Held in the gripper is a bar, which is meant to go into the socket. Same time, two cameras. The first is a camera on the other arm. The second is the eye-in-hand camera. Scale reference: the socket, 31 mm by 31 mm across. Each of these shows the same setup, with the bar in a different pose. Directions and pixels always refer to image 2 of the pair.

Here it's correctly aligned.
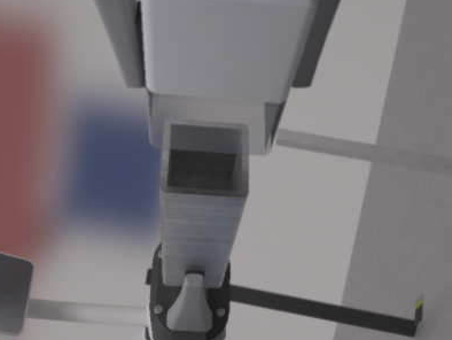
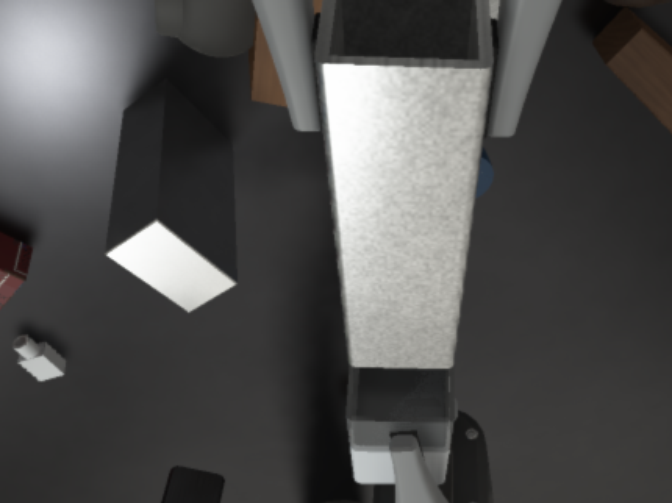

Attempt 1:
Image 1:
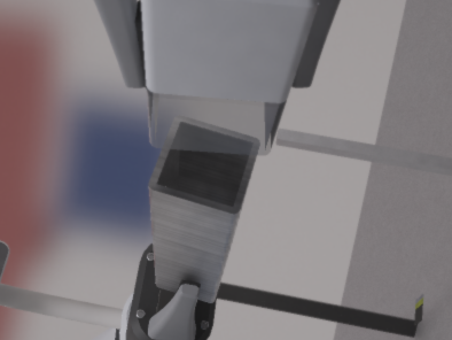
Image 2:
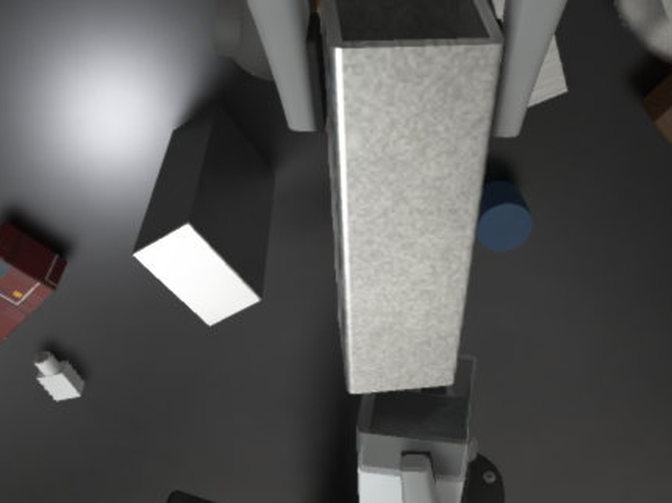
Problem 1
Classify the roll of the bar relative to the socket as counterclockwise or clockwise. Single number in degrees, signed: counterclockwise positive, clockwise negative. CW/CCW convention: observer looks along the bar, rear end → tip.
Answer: 15
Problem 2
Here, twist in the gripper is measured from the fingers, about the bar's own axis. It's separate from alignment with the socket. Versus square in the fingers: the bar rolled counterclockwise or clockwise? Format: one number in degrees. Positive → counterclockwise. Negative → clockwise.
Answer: 9
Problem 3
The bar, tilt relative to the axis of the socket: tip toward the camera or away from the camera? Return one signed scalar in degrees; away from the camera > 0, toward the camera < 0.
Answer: 0
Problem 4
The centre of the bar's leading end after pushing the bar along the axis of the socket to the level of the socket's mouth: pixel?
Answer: (393, 389)
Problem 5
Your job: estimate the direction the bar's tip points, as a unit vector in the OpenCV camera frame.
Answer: [-0.05, 0.62, 0.78]
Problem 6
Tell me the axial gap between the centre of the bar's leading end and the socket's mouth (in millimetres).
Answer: 20 mm

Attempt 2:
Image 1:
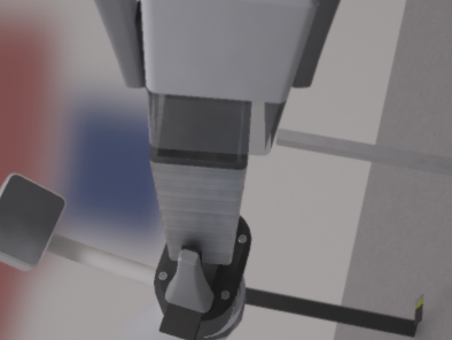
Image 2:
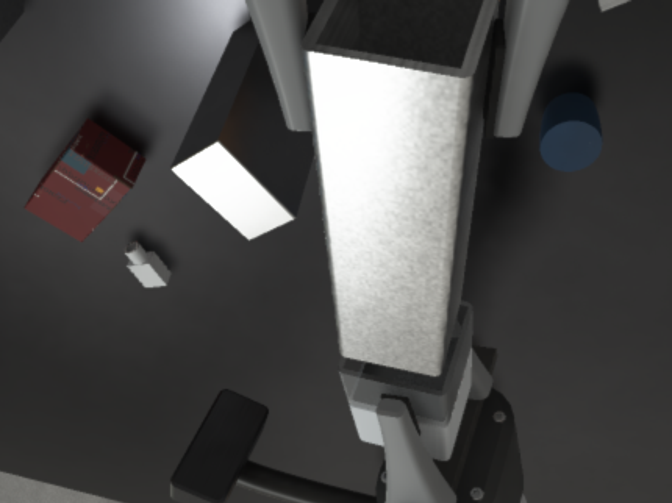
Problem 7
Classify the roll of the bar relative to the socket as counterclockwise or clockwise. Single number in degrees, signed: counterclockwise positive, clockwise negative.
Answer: 3
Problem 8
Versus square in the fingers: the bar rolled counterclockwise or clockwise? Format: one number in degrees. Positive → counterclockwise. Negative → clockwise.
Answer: -13
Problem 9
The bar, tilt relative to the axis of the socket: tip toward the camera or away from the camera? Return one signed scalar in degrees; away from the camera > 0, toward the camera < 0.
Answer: -2
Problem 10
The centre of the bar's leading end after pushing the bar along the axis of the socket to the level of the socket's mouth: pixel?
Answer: (404, 343)
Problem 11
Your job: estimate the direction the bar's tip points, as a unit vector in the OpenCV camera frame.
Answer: [-0.03, 0.52, 0.85]
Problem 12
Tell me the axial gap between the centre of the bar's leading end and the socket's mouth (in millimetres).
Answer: 10 mm

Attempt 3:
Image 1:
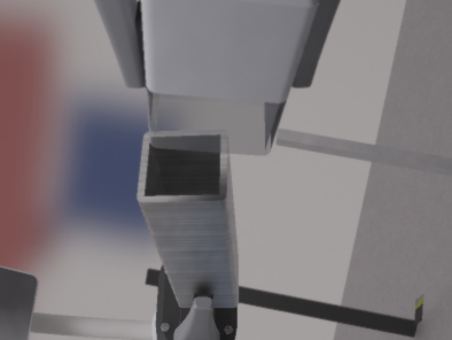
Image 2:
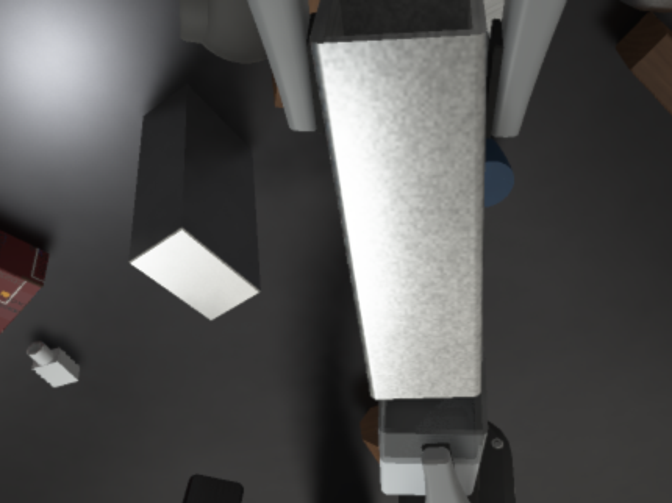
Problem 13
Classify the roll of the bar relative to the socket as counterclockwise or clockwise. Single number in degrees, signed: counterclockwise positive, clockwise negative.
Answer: 0
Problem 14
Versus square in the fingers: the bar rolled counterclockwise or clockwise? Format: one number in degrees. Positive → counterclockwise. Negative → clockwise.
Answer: 0
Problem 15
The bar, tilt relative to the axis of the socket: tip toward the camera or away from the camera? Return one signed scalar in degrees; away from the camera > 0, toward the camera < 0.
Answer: -9
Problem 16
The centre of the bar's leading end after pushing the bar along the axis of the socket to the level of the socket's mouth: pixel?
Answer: (422, 406)
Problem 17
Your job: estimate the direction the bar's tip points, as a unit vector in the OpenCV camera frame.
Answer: [0.06, 0.66, 0.75]
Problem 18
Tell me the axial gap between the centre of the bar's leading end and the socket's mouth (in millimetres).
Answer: 29 mm

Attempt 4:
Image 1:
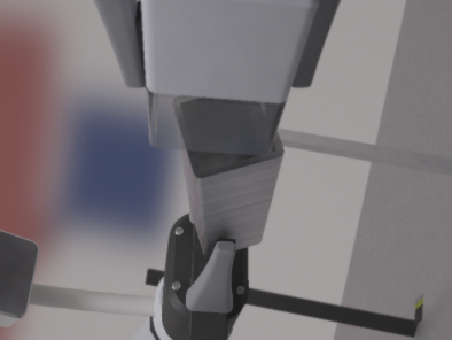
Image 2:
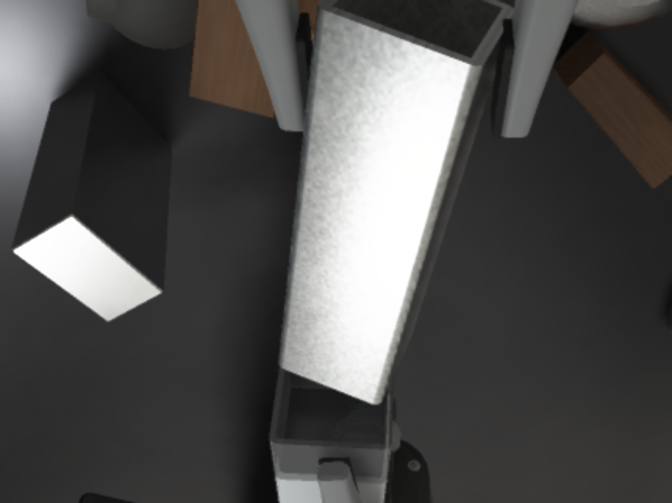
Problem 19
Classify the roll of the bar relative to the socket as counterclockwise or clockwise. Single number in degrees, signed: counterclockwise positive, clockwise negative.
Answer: -18
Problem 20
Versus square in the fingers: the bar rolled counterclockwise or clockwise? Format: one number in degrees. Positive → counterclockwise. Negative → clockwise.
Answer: -17
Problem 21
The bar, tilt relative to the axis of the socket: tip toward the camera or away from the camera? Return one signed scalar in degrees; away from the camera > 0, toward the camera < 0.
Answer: -5
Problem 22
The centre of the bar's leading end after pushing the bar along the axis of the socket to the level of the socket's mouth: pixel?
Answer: (346, 378)
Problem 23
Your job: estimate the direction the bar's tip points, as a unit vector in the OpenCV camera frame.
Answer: [-0.22, 0.63, 0.75]
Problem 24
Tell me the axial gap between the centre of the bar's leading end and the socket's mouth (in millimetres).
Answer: 15 mm

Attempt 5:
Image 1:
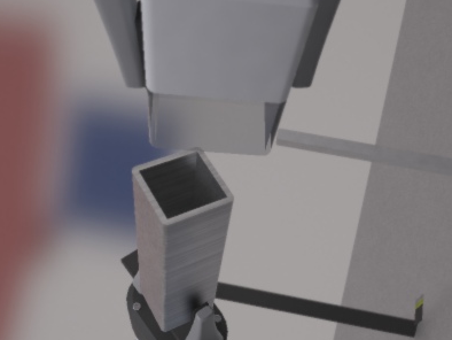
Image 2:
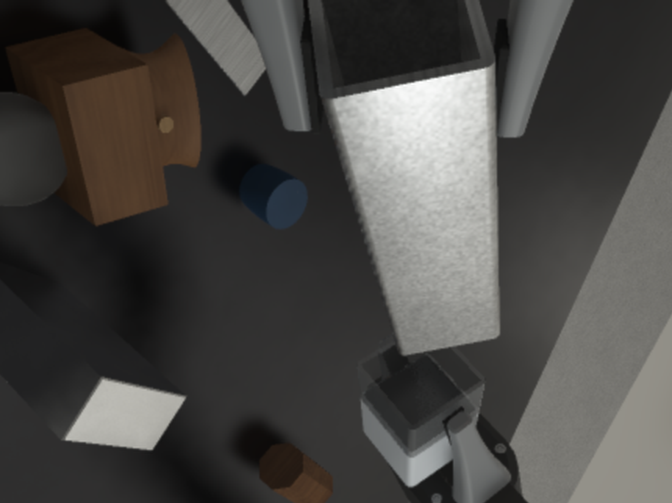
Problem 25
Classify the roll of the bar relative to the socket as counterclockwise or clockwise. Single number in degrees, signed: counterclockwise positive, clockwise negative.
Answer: -29
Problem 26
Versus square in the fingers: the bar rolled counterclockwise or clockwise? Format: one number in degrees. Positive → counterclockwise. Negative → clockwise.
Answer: 9
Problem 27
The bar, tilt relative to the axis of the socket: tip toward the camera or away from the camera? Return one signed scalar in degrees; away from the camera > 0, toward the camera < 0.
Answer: 7
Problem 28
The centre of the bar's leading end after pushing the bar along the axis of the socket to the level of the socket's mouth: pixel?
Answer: (434, 386)
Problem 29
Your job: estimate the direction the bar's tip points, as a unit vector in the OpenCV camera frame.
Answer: [0.11, 0.43, 0.90]
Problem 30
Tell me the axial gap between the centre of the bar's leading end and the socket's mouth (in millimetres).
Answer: 48 mm
